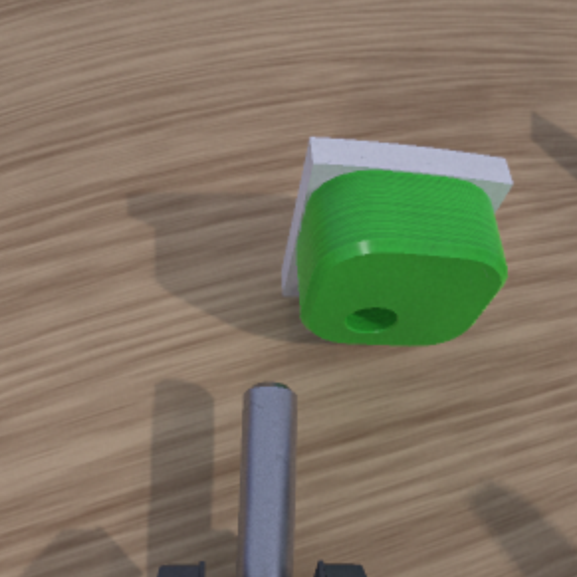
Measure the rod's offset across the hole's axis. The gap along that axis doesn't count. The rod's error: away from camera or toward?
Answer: Toward the camera.

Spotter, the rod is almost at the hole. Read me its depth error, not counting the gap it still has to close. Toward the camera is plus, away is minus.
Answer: +5 mm

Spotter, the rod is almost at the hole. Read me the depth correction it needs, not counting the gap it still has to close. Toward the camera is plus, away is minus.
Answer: -5 mm

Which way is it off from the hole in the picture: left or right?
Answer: Left

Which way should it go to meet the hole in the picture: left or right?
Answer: Right

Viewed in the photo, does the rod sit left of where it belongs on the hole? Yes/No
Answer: Yes

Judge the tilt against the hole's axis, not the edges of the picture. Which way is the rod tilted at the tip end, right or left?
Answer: Right
